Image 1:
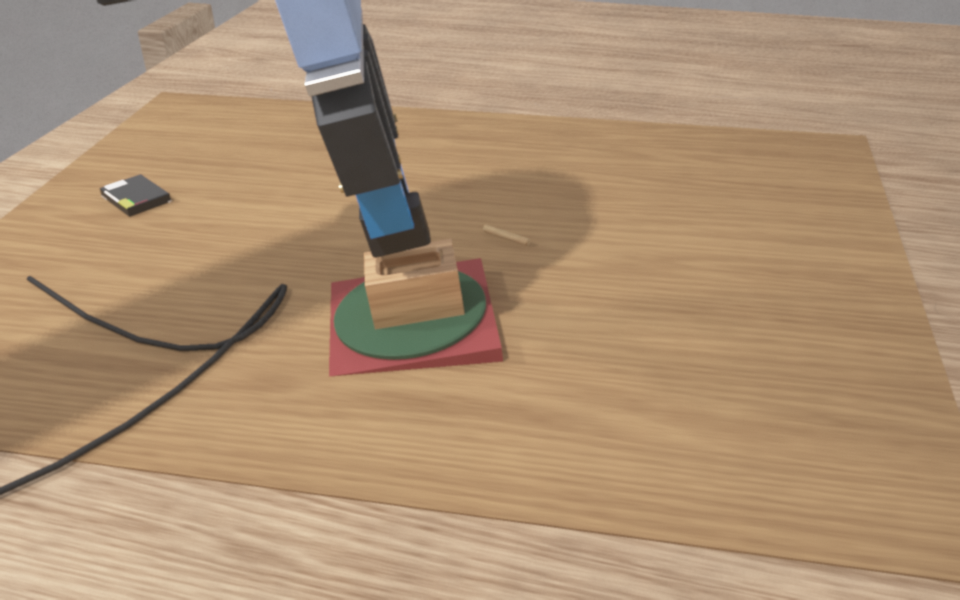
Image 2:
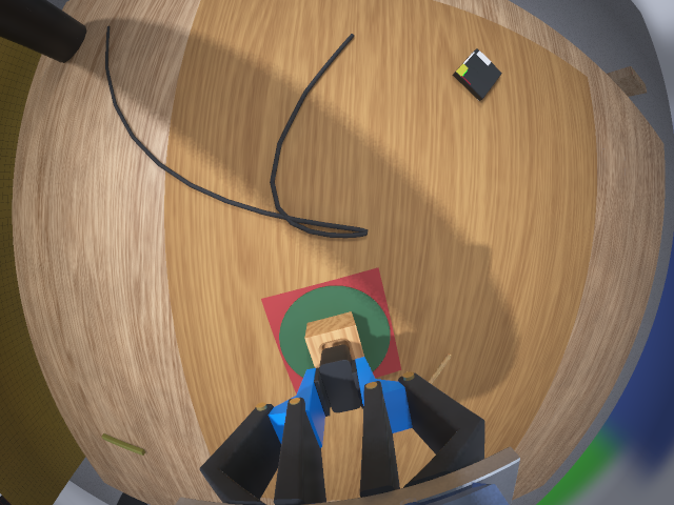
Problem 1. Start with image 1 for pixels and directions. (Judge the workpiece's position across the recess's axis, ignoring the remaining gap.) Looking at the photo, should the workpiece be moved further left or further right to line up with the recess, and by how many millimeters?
Further right, 2.5 mm
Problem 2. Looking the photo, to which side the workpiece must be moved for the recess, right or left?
Right
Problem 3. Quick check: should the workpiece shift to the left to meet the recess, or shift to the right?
It should shift to the right.
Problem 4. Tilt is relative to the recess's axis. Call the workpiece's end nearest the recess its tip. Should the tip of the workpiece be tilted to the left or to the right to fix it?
The tip should be tilted to the left.
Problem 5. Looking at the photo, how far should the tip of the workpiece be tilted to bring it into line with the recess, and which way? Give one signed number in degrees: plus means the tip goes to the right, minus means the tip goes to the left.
-6°
